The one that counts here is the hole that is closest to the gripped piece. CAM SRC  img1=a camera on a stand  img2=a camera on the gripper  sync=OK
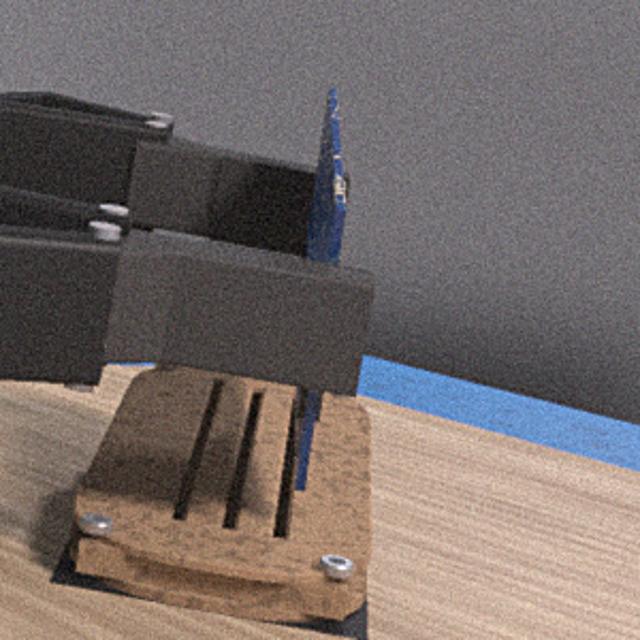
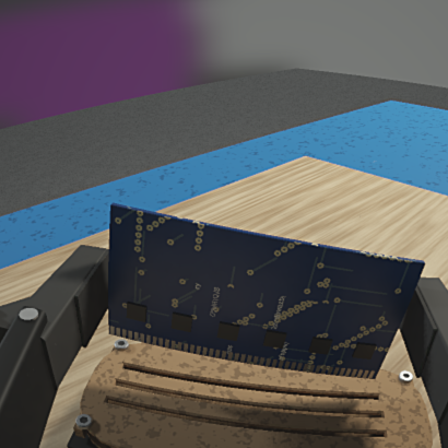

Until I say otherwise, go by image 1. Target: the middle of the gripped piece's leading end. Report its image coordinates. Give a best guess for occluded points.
(300, 389)

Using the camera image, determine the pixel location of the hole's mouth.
(289, 455)

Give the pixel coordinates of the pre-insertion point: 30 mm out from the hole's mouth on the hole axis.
(310, 292)

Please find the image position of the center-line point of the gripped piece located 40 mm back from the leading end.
(330, 178)

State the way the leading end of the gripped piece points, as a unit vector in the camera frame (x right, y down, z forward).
[-0.10, 0.97, 0.20]

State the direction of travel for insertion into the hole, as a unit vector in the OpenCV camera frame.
[-0.11, 0.99, 0.09]

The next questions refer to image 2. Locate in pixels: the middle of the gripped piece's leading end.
(243, 361)

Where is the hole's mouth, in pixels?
(249, 386)

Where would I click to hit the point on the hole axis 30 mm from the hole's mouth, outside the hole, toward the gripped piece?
(254, 319)

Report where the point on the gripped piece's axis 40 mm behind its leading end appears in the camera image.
(266, 258)

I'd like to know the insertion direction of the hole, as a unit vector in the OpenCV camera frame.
[-0.10, 0.93, 0.34]

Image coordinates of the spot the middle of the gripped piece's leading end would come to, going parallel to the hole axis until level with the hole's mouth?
(241, 384)

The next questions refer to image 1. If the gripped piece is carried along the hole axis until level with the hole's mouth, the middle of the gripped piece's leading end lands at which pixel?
(292, 451)

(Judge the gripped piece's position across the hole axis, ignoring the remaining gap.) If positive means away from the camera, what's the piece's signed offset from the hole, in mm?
+3 mm

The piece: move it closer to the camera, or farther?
Closer

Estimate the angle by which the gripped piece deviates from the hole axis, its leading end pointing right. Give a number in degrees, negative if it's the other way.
-1

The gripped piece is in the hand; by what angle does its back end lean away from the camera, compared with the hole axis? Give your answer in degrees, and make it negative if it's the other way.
-6

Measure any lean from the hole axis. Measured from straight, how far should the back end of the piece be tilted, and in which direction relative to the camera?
6°, away from the camera

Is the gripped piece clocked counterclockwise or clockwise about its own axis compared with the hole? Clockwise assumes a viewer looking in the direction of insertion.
Counterclockwise

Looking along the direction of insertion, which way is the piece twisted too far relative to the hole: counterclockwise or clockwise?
counterclockwise
